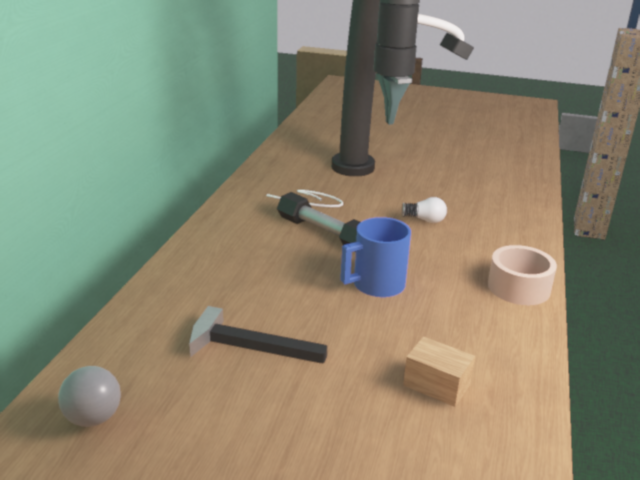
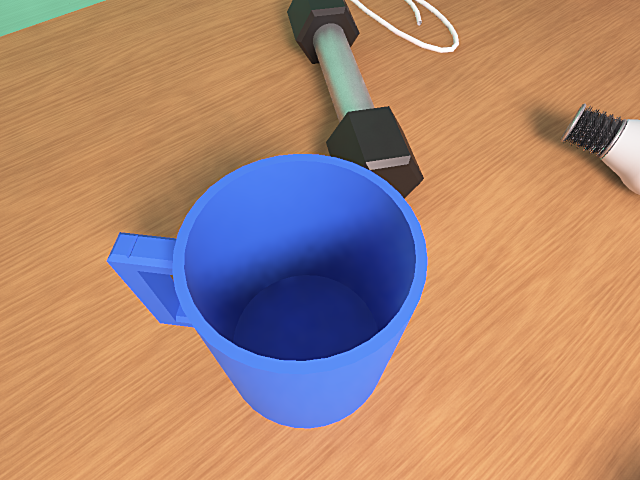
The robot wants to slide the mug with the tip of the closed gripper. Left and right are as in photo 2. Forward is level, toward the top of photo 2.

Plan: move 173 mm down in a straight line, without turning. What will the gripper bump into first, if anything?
Nothing
